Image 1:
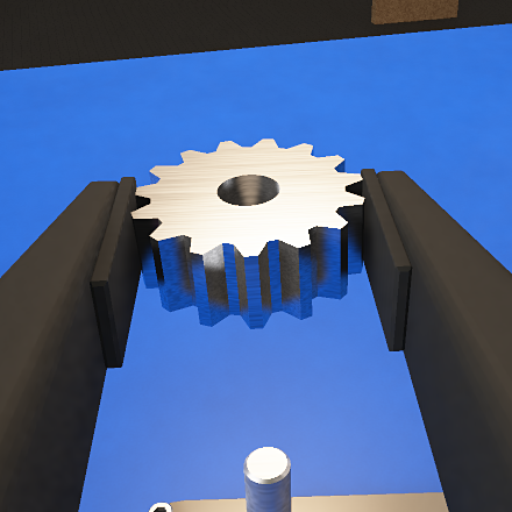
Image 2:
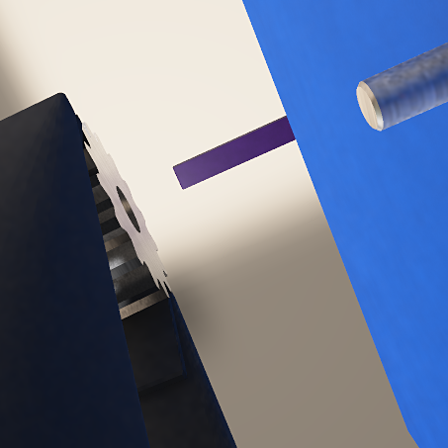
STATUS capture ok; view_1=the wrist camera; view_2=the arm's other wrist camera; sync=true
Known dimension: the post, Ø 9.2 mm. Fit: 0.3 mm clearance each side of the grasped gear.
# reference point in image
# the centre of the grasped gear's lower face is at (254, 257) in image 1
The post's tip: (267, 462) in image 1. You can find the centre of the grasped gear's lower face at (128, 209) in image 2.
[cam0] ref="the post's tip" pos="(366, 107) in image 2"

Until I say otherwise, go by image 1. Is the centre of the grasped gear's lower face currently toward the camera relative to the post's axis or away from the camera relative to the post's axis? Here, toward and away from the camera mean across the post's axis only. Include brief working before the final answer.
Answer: Image 1: leading end at (254, 257), post at (267, 462)
Image 2: leading end at (128, 209), post at (366, 107)
Let g be the gap along the axis, d the offset away from image 1's camera, and s the offset to the right in image 1
s ≈ -0.9 mm
In image 1 it looks 32.6 mm out along the axis: 0.66 g + 0.75 d = 32.6
In image 2 it looks 44.9 mm out along the axis: 0.97 g + 0.23 d - 0.12 s = 44.9
Solving: g = 45.3 mm, d = 3.6 mm
=> Away

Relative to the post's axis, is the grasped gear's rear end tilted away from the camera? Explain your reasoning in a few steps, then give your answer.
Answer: If it were straight, the grasped gear would be seen about 57° from end-on
It's seen about 55° from end-on
Its rear end leans 57 - 55 = 2° toward the camera, so its leading end points away from the camera
=> No

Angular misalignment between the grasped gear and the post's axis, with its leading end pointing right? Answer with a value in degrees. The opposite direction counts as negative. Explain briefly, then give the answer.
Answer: Leading end at (254, 257)
10 mm back along its center line: (249, 205)
If it were straight, that would be at (251, 204)
The difference has a component of 1.9 px left
At about 6.33 px/mm, that's 1.9 / 6.33 = 0.3 mm
Its rear end leans asin(0.3 / 10) = 2° that way, so its leading end points right
=> 2

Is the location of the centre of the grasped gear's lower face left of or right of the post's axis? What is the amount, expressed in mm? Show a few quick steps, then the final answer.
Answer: Leading end at (254, 257), post at (267, 462)
Gap along the axis ≈ 45.6 mm
Pushed straight on, it lands at (262, 449)
Its miss has a component of 4.4 px left
Scale that way ≈ 5.1 px/mm
Offset = 4.4 / 5.1 = 0.9 mm
=> 0.9 mm left
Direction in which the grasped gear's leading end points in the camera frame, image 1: [0.02, 0.84, 0.55]
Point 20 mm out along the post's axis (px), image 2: (258, 156)
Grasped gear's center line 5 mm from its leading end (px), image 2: (104, 221)
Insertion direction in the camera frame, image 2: [0.91, -0.40, -0.13]
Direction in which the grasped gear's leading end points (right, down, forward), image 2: [0.89, -0.44, -0.11]
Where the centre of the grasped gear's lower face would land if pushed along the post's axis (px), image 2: (360, 106)

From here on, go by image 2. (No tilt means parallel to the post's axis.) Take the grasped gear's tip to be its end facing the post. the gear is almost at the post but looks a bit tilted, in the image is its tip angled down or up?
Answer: its tip is angled up.

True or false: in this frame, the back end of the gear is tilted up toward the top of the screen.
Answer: False
